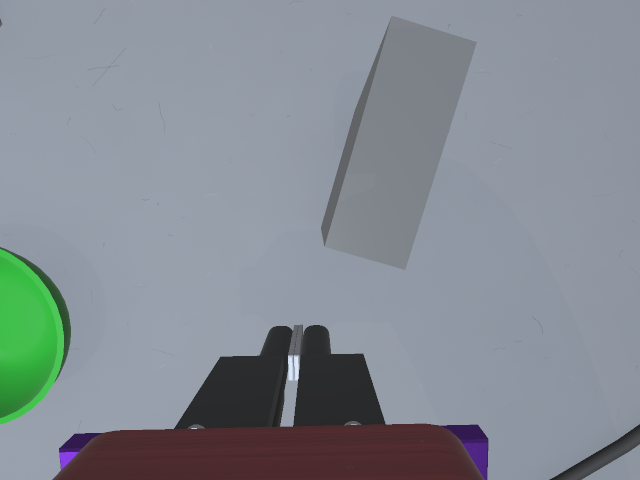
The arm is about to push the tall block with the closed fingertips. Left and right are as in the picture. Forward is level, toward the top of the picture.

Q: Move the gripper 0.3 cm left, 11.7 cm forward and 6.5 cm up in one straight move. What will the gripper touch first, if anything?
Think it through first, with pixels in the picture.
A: Path of the gripper's tip: [298, 334] to [272, 8]
Height above the table: 1.4 cm to 7.9 cm
After 4.5 cm, a finger hits the tall block at [375, 260].
Answer: The tall block
